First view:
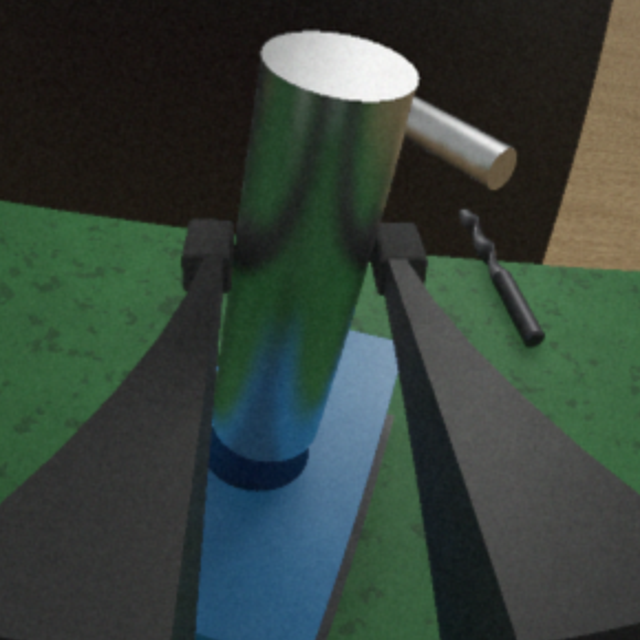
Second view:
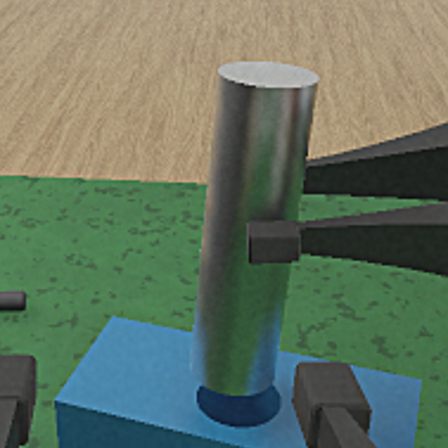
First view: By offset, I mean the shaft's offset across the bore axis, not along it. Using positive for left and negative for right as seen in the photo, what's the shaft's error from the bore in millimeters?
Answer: -1.5 mm
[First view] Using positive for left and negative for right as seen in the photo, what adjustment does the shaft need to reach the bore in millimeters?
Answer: +1.5 mm
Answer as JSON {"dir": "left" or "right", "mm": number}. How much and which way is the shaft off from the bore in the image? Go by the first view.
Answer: {"dir": "right", "mm": 1.5}
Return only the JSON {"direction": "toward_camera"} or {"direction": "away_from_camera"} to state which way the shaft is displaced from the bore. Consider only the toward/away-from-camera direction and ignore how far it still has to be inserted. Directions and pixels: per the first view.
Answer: {"direction": "away_from_camera"}
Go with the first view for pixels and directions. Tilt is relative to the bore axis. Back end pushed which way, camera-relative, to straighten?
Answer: Away from the camera.
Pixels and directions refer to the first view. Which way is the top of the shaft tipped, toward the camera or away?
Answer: toward
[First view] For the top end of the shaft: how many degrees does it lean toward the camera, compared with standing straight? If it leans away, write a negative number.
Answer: +4°
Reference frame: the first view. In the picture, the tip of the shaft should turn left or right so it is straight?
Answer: right
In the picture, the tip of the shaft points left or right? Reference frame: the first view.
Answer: left
